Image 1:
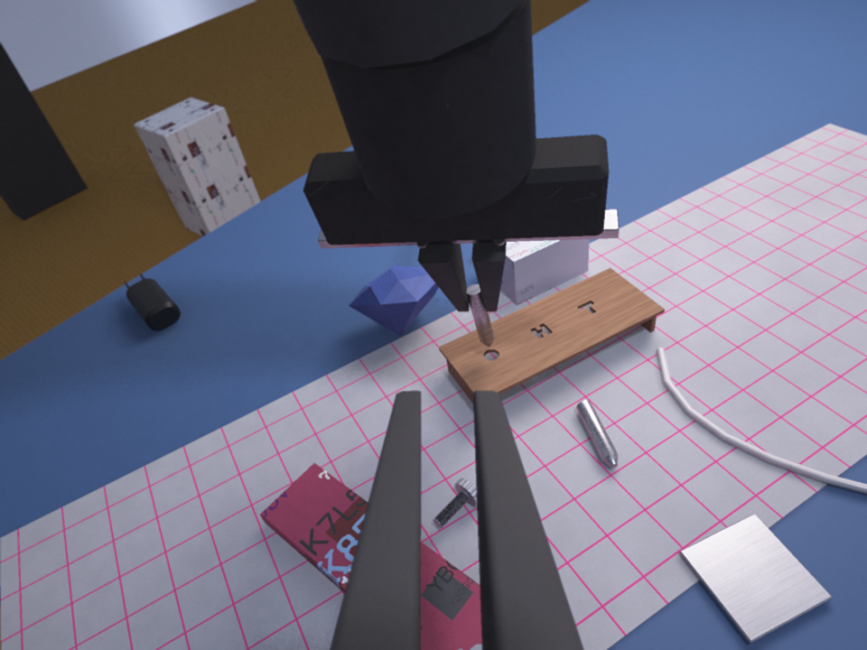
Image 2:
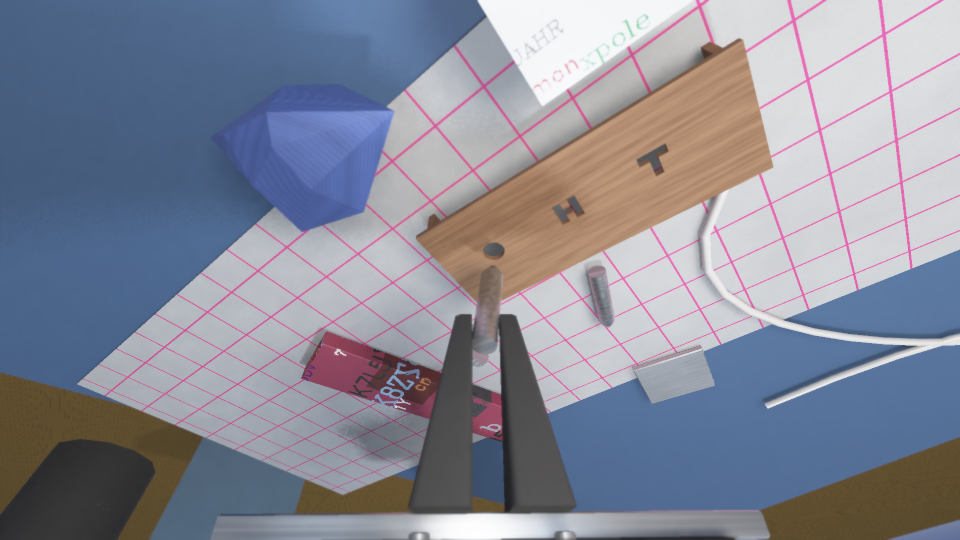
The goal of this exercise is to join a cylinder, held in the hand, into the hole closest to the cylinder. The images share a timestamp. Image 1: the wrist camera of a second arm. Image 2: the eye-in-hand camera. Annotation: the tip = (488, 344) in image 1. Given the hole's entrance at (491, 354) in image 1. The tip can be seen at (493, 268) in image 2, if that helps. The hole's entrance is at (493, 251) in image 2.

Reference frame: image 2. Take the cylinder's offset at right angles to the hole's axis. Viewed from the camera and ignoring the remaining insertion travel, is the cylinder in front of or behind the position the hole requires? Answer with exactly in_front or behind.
behind
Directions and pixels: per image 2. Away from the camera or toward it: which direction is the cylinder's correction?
Toward the camera.
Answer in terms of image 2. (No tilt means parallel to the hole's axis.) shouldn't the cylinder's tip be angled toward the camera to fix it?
yes
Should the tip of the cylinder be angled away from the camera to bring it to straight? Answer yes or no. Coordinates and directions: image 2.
no
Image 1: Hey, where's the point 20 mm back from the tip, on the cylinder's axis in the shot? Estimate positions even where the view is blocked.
(481, 318)
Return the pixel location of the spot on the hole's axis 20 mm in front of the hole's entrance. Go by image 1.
(488, 329)
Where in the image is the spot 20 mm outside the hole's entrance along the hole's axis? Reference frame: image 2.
(496, 283)
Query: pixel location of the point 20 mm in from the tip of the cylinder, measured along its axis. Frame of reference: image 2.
(489, 302)
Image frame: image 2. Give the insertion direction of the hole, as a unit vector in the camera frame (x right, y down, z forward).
[-0.01, -0.64, 0.77]
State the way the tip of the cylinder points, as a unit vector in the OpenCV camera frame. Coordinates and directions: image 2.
[0.11, -0.61, 0.78]
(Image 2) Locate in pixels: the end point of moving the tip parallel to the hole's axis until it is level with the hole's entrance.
(492, 254)
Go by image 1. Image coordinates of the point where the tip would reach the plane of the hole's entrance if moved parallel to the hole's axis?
(490, 356)
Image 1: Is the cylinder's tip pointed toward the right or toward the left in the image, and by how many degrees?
Toward the right, 6.3°
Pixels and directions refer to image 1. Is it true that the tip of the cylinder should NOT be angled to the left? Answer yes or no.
no
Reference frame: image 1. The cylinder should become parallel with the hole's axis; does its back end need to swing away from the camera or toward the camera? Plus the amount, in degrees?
toward, 2.4 deg
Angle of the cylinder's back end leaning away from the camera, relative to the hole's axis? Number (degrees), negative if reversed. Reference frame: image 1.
2.4
